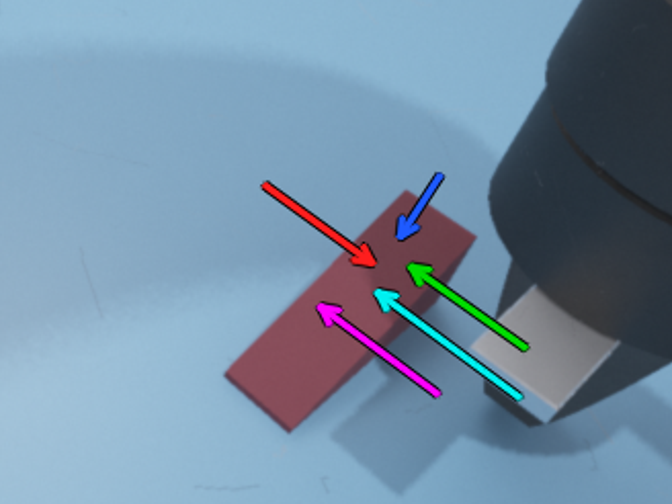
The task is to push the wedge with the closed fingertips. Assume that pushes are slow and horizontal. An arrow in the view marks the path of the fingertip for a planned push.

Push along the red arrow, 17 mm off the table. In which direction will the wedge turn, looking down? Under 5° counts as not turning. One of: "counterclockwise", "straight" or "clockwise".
clockwise
